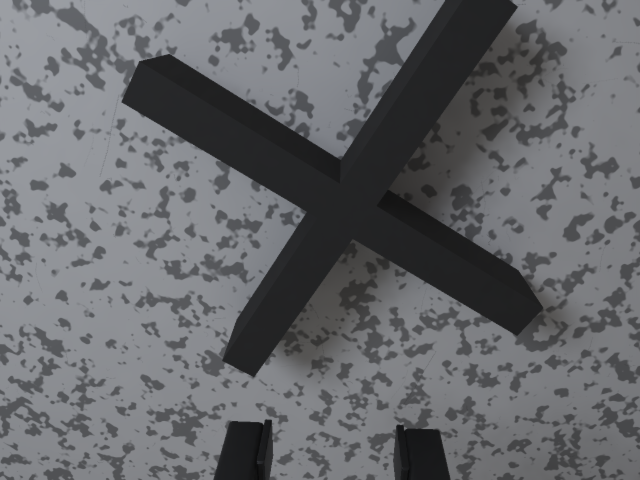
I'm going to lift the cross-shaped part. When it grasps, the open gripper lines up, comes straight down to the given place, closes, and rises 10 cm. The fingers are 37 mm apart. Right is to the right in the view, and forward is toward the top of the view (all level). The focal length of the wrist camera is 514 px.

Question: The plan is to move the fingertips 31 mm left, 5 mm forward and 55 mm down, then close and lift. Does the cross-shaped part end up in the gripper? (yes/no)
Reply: yes

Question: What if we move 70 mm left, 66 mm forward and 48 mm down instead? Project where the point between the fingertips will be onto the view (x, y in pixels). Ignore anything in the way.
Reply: (133, 181)
